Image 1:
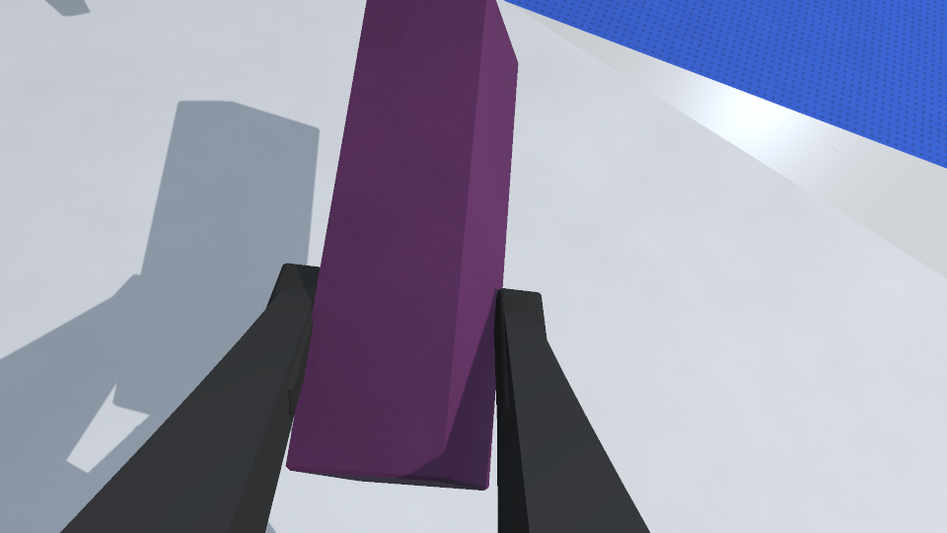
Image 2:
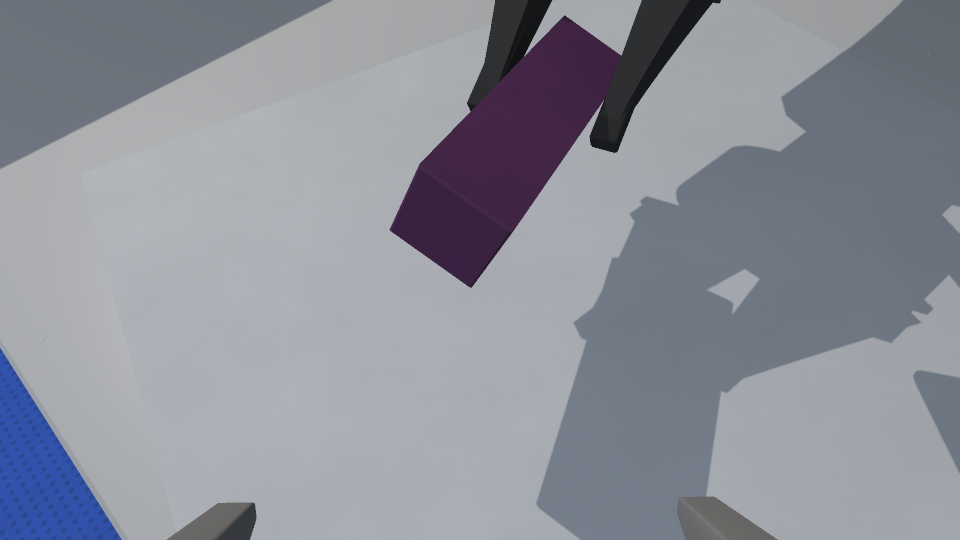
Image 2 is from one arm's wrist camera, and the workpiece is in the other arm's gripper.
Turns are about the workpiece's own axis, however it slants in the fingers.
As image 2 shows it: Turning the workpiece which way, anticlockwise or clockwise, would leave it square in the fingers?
anticlockwise
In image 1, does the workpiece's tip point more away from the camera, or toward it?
away
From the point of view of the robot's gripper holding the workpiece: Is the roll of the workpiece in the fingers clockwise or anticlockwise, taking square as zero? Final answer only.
anticlockwise
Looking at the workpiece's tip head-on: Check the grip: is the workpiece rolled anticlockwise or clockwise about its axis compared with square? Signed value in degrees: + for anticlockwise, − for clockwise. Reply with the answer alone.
-24
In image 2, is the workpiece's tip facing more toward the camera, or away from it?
toward
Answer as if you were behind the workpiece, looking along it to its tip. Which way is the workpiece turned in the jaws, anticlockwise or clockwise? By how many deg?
anticlockwise, 24°
